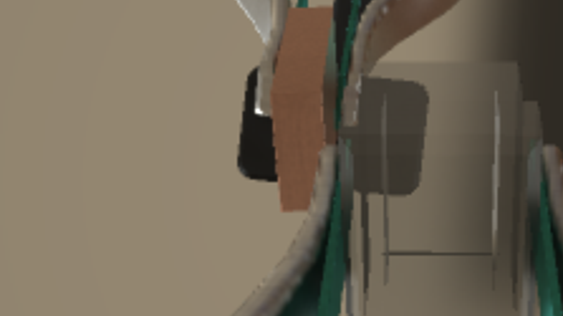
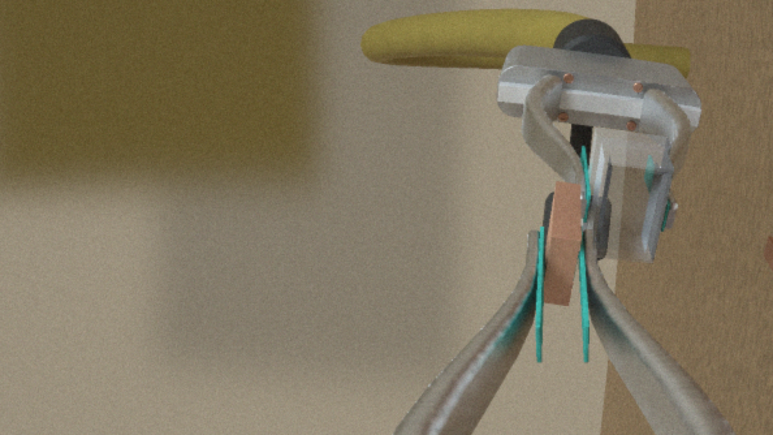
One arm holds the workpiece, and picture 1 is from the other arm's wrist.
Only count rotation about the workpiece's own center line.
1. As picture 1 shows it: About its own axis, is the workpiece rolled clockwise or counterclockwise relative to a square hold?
counterclockwise
